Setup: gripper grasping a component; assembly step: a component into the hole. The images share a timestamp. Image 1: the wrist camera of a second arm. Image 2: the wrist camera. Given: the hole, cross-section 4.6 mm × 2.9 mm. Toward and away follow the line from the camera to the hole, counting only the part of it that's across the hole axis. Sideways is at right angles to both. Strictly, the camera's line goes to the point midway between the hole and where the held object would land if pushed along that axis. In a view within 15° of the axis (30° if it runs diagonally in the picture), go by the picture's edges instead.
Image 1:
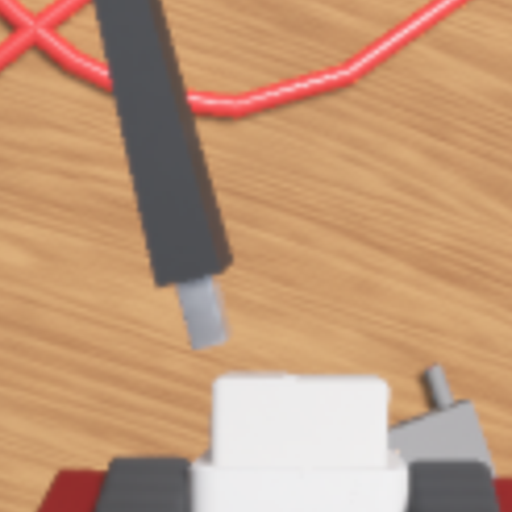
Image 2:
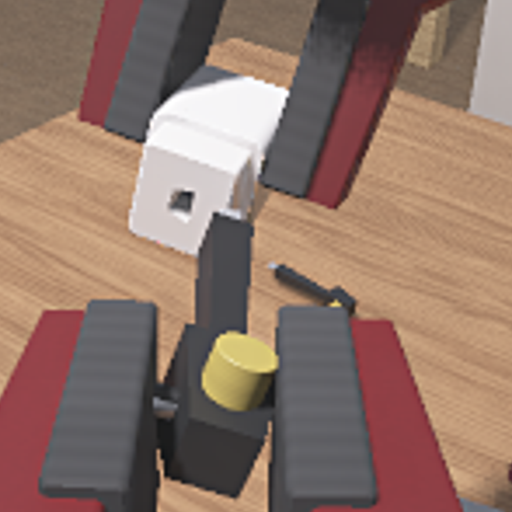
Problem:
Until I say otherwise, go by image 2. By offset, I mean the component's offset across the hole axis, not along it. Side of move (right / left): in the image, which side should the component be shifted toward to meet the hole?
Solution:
Left

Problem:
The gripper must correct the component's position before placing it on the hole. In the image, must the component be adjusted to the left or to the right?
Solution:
To the left

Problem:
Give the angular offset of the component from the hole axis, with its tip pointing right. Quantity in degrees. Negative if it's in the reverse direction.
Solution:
-11

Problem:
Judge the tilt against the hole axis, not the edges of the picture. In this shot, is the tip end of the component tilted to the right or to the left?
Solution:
It's tilted to the left.

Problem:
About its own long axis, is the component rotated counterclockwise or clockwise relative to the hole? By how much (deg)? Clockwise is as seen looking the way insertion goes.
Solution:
Can't tell exactly from this view: somewhere between 10 degrees clockwise and 19 degrees counterclockwise. I'd look again from closer, or from another side.

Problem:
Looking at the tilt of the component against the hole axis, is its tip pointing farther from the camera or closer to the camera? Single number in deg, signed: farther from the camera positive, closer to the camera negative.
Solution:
13
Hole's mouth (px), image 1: (301, 376)
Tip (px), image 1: (213, 341)
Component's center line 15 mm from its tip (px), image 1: (164, 149)
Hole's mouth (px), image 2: (180, 203)
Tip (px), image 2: (225, 222)
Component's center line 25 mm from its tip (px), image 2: (221, 318)
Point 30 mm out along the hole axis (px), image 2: (86, 332)
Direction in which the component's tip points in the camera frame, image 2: [0.03, -0.35, 0.93]
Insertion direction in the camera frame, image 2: [0.31, -0.43, 0.85]
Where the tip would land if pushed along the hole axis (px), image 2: (232, 213)
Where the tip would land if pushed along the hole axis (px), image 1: (212, 375)

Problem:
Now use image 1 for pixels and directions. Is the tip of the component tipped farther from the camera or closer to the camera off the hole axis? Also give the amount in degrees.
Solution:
9 degrees farther

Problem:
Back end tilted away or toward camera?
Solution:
toward
